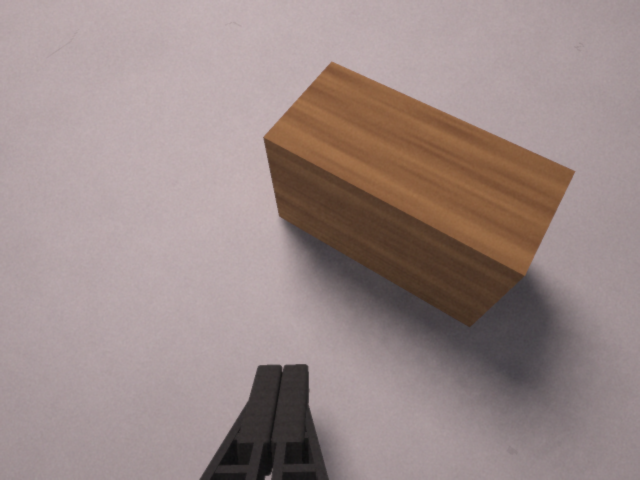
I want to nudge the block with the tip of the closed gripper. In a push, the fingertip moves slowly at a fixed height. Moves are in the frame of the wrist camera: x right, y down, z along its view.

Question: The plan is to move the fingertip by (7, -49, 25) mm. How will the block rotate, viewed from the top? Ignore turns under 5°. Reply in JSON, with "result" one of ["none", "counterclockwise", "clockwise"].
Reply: {"result": "clockwise"}

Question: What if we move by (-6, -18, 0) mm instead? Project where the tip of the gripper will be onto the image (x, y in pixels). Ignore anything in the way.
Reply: (257, 304)
